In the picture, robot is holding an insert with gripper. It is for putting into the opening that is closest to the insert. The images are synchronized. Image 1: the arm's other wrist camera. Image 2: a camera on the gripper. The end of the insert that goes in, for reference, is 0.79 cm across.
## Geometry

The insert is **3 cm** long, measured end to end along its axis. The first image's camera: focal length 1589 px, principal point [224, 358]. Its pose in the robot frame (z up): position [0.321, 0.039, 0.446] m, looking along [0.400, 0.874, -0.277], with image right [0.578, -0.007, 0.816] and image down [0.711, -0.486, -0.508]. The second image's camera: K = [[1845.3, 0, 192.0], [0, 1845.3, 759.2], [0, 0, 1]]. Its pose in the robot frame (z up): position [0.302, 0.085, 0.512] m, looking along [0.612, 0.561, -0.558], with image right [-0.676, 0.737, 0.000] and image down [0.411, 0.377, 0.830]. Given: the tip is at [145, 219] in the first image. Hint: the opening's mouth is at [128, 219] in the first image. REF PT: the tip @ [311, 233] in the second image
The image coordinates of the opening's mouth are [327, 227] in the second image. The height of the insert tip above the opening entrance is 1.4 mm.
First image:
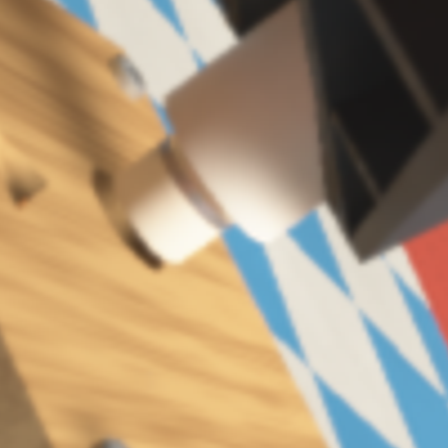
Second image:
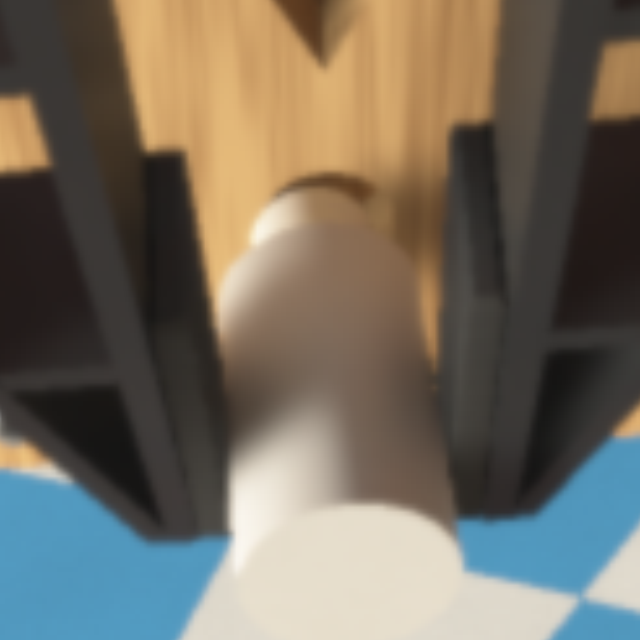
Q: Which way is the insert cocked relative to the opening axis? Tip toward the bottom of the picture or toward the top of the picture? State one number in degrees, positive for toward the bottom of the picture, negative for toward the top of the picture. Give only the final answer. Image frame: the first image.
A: +2
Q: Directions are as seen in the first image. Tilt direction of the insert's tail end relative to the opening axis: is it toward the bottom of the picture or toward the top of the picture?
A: up
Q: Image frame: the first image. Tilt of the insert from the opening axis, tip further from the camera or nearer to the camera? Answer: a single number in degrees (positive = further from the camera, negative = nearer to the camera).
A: -1
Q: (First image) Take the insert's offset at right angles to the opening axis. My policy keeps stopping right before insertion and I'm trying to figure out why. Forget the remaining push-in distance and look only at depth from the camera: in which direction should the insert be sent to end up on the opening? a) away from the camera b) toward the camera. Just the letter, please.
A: a
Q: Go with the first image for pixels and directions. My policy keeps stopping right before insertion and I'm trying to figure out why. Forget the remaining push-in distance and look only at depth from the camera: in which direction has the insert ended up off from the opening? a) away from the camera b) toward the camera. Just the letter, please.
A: b
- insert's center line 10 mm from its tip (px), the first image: [254, 141]
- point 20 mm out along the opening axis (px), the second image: [340, 445]
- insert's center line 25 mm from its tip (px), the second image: [342, 517]
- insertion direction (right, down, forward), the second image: [0.00, -0.83, 0.56]
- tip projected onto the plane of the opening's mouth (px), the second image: [310, 219]
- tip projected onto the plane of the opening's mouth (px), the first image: [130, 230]
